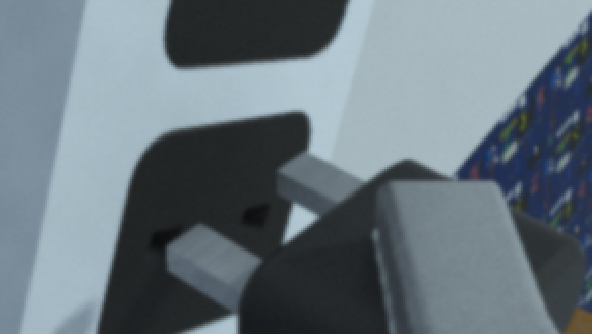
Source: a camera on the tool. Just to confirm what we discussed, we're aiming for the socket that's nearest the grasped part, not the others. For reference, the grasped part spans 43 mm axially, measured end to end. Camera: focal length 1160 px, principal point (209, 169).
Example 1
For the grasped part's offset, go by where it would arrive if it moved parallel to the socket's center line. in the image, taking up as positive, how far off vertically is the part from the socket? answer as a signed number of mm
+4.7 mm
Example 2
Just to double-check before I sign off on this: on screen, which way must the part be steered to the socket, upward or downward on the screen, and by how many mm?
Downward, 4.7 mm
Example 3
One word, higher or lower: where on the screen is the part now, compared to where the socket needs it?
higher
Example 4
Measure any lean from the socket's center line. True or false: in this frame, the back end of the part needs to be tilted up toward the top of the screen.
True
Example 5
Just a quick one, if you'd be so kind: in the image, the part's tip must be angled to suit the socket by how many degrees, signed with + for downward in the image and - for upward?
+3°
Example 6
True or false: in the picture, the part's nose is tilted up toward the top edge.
True
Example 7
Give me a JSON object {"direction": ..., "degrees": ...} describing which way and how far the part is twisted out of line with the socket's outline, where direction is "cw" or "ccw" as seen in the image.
{"direction": "ccw", "degrees": 22}
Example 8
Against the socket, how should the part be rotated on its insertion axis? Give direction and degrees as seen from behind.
Clockwise 22°
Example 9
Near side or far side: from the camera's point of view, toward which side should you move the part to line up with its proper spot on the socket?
Far side
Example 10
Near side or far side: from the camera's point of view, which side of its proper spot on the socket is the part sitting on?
Near side
